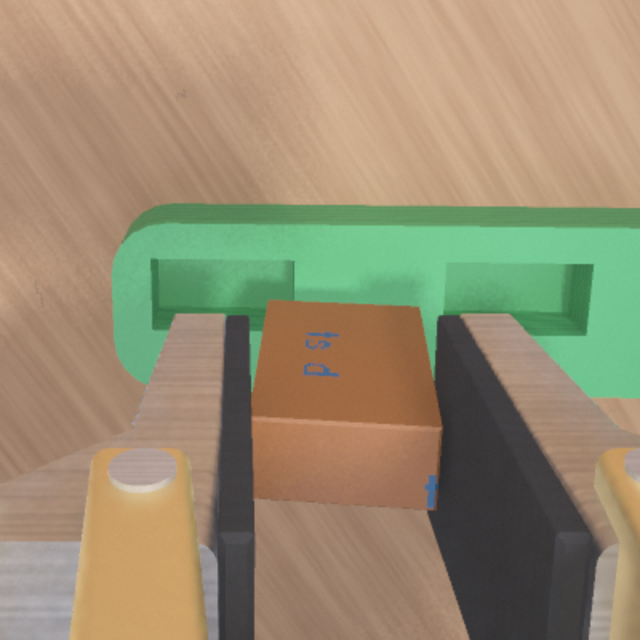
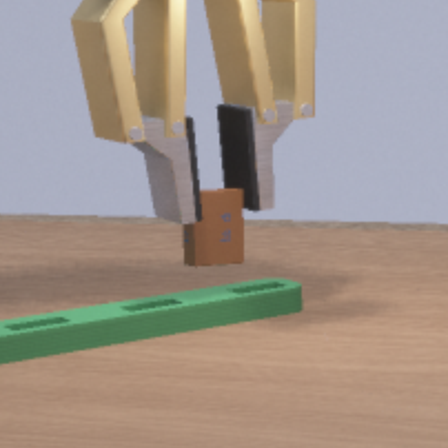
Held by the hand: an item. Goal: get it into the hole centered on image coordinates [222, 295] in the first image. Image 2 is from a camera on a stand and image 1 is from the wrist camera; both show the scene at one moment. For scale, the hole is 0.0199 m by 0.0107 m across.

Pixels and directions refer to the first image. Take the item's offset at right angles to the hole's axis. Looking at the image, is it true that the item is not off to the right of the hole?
No
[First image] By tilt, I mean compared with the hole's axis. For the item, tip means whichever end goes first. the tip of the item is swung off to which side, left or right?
right
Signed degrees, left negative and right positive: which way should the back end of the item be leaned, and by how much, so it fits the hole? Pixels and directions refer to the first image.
+4°
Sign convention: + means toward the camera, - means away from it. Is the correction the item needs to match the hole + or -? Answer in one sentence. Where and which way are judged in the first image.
The correction is +.
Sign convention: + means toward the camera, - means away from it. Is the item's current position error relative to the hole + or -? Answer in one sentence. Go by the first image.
The error is -.
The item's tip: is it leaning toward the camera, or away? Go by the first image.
toward
